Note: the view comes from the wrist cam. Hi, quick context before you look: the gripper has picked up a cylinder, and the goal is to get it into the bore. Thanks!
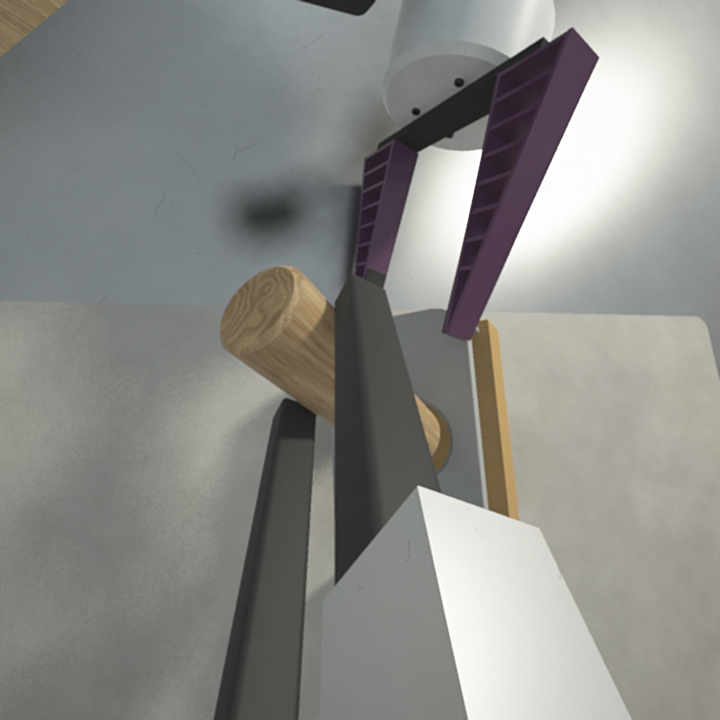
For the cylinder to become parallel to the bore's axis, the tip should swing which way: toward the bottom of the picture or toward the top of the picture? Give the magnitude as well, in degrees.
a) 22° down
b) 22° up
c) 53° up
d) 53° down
b
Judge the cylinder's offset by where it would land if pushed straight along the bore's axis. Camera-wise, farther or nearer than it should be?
Nearer
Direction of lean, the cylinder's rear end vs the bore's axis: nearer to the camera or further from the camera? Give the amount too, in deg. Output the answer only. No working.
4° further
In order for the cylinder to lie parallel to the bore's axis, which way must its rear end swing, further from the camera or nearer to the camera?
Nearer
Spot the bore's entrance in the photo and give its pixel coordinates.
(412, 439)
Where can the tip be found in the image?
(409, 438)
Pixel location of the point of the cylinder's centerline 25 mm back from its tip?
(384, 416)
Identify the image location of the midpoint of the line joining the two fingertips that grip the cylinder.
(324, 358)
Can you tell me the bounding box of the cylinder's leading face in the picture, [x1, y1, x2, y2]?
[383, 411, 437, 467]
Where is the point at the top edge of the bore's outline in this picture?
(409, 402)
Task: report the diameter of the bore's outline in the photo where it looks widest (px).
76
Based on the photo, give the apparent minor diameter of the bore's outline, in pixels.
70
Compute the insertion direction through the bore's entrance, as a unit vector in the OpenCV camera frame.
[0.47, 0.15, 0.87]
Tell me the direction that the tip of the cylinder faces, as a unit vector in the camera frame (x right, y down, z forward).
[0.50, 0.50, 0.71]
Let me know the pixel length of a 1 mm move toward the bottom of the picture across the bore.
2.1
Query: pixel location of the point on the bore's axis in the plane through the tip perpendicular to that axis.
(405, 440)
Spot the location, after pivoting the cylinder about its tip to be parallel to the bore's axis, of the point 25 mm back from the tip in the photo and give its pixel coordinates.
(387, 439)
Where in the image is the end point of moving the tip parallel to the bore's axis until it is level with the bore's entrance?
(416, 438)
